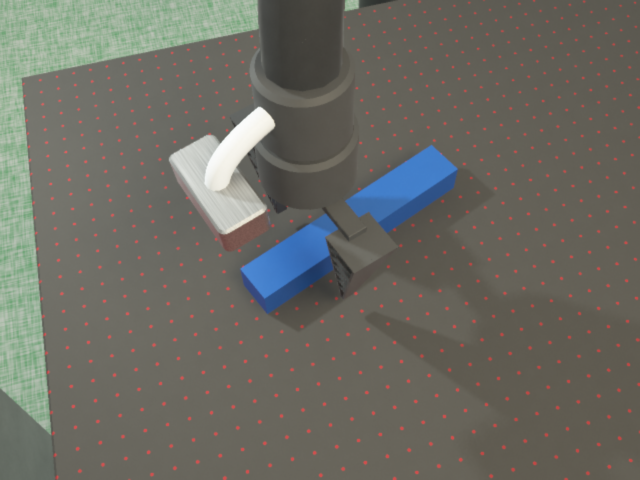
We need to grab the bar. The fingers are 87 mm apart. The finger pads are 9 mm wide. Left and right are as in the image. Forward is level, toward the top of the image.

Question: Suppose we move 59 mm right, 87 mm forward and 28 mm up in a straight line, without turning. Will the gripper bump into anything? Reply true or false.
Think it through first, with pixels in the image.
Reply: Path of the gripper's tip: [312, 250] to [386, 137]
Height above the table: 17 mm to 44 mm
Nothing is in the way.
Answer: false
